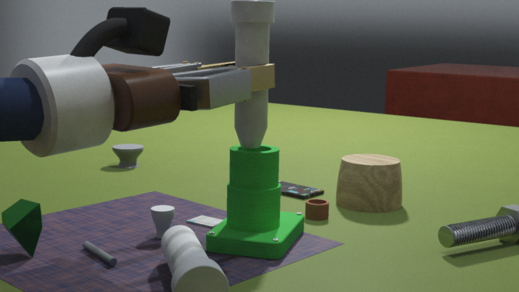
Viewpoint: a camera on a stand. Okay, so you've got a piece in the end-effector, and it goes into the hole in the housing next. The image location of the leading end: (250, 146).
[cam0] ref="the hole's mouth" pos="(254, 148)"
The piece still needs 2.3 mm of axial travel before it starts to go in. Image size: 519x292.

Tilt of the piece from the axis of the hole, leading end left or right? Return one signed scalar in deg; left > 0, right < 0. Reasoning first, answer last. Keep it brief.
Leading end at (250, 146)
50 mm back along its center line: (251, 89)
If it were straight, that would be at (251, 89)
The difference has a component of 0.0 px left
At about 1.16 px/mm, that's 0.0 / 1.16 = 0.0 mm
Its top leans asin(0.0 / 50) = 0° that way
Answer: 0
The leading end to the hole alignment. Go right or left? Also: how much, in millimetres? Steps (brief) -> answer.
Leading end at (250, 146), hole at (254, 148)
Gap along the axis ≈ 2.3 mm
Pushed straight in, it lands at (250, 149)
Its miss has a component of 4.1 px left
Scale that way ≈ 1.14 px/mm
Offset = 4.1 / 1.14 = 3.6 mm
Answer: right, 3.6 mm
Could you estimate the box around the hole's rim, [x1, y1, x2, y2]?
[237, 145, 271, 151]
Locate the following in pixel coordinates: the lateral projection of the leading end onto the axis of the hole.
(254, 145)
